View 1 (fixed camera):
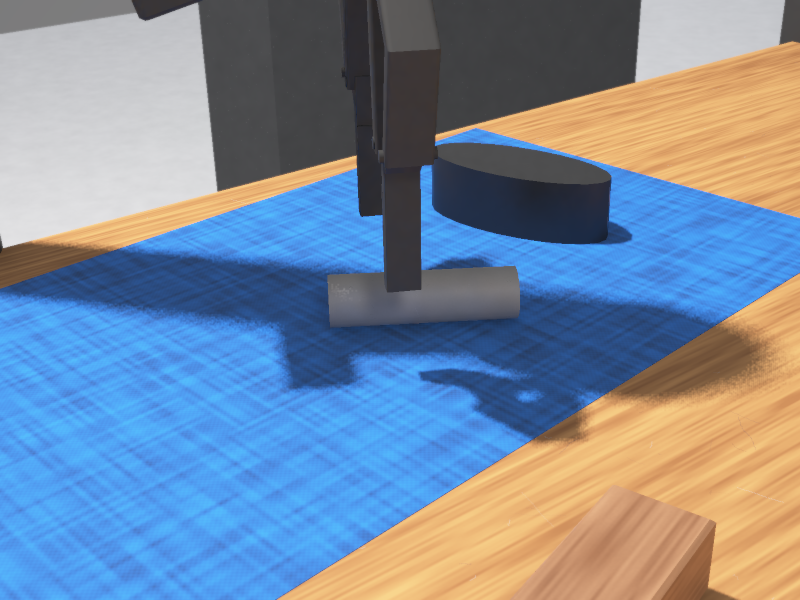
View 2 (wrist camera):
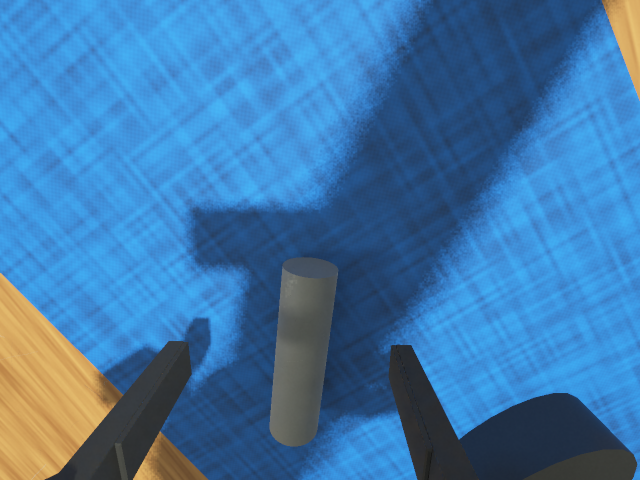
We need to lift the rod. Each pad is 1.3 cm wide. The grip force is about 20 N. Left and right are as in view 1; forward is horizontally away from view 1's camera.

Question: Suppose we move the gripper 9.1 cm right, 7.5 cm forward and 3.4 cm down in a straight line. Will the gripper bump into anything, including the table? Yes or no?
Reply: Yes
